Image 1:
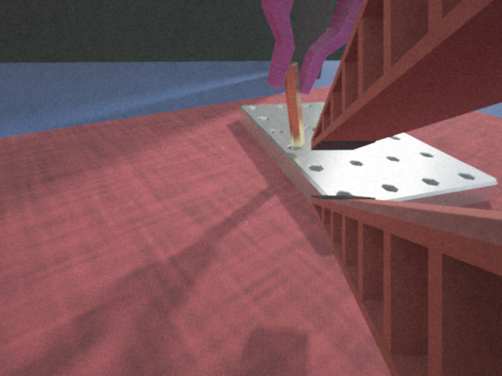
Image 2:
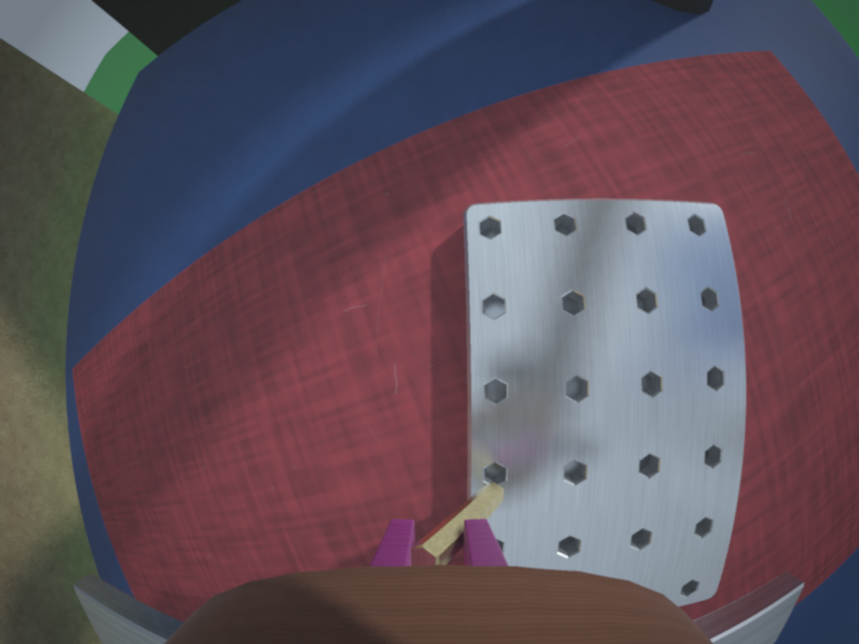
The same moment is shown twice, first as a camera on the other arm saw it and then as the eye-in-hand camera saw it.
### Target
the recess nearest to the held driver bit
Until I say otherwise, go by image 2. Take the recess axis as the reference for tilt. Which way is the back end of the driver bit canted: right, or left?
It's canted left.
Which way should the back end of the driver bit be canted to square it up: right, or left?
It should be canted right.
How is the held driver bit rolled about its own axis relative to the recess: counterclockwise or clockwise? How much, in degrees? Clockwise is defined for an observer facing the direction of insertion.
0°
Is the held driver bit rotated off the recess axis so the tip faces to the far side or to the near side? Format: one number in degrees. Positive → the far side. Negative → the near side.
-2
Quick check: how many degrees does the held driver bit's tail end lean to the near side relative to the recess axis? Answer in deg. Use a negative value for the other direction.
-2
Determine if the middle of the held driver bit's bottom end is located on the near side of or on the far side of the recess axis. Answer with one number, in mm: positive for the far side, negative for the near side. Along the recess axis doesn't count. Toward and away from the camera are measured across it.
5
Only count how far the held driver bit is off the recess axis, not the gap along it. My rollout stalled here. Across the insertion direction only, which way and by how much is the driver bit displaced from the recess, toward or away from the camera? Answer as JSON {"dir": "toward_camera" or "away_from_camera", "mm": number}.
{"dir": "away_from_camera", "mm": 5}
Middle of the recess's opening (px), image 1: (293, 147)
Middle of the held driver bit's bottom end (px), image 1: (298, 144)
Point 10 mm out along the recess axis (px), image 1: (295, 133)
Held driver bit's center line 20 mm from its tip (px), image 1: (295, 116)
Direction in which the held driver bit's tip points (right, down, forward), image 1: [0.19, 0.79, 0.58]
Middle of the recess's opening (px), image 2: (495, 474)
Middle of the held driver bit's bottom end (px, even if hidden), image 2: (493, 493)
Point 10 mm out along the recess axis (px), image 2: (493, 483)
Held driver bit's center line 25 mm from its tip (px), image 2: (467, 519)
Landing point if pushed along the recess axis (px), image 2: (494, 488)
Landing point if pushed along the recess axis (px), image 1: (297, 150)
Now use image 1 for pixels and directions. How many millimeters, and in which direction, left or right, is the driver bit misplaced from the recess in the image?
2 mm, right
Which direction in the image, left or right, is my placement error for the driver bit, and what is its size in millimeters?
Right, 2 mm
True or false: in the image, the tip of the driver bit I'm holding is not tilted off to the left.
True
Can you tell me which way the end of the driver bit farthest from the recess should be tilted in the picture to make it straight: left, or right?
Right
